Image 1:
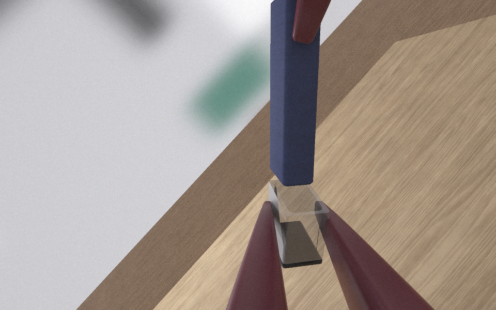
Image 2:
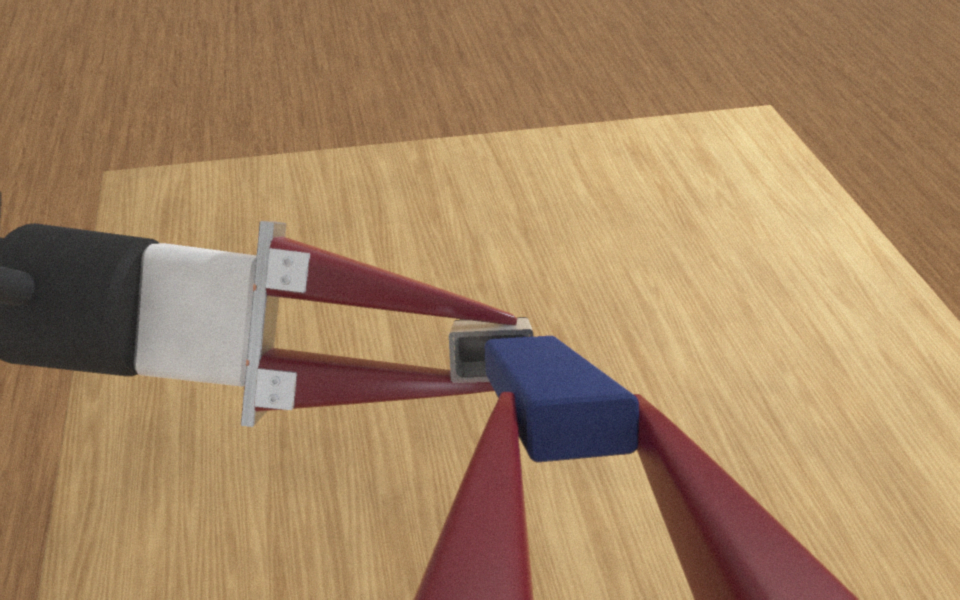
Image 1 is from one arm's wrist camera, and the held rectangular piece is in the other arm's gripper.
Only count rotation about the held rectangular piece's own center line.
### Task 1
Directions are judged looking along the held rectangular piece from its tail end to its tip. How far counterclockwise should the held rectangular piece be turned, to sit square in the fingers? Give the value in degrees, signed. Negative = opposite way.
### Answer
-3.1
